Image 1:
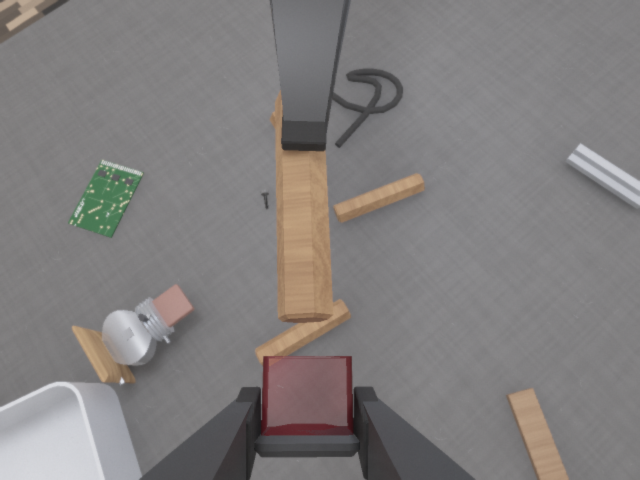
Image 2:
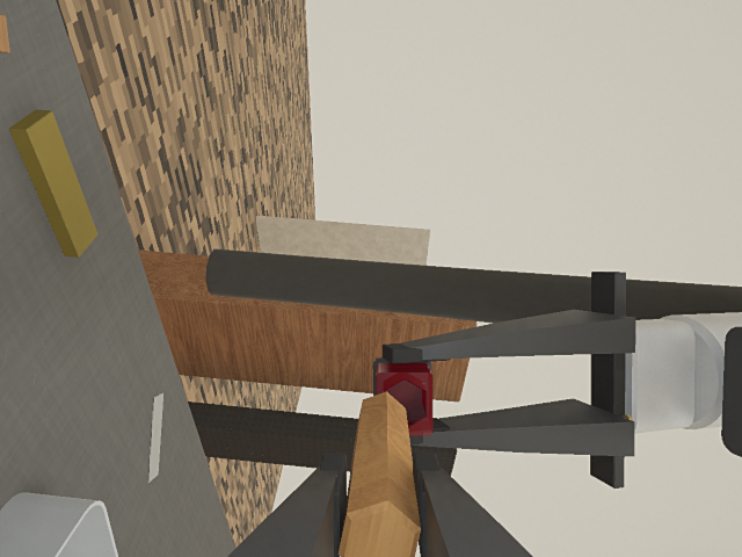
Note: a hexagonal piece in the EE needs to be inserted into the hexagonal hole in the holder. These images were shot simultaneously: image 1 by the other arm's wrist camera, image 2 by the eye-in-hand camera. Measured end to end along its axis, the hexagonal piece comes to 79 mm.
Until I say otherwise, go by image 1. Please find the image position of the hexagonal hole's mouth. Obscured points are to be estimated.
[307, 357]
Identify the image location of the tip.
[305, 320]
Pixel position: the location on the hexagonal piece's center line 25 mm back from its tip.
[303, 241]
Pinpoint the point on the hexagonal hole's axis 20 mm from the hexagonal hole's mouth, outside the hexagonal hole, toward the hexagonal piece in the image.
[308, 286]
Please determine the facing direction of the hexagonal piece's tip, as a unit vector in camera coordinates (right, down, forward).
[0.04, 0.96, -0.28]
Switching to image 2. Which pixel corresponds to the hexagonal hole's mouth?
[404, 404]
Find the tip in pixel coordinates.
[381, 415]
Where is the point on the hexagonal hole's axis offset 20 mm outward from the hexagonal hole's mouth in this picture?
[407, 420]
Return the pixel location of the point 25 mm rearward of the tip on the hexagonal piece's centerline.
[381, 442]
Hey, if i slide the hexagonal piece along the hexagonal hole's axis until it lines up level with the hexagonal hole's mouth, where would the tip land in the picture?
[381, 406]
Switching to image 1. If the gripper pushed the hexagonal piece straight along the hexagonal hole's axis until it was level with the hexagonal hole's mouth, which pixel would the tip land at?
[305, 358]
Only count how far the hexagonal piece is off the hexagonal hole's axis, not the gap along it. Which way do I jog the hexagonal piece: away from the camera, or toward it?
toward
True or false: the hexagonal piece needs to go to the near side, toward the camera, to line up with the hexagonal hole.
True
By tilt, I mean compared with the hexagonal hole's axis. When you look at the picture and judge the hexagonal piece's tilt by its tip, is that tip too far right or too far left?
The tip is too far right.
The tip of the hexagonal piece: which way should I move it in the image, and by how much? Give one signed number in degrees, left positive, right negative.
2°
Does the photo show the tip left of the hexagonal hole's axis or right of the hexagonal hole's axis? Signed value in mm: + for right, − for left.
-0.7
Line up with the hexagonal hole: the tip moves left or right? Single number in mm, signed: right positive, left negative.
0.7
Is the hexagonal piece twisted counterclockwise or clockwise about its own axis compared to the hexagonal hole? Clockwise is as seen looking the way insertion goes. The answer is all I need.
Clockwise
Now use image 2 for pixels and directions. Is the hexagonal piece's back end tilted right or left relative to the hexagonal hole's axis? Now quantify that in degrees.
1° left
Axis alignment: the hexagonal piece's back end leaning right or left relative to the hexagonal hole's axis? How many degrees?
1° left
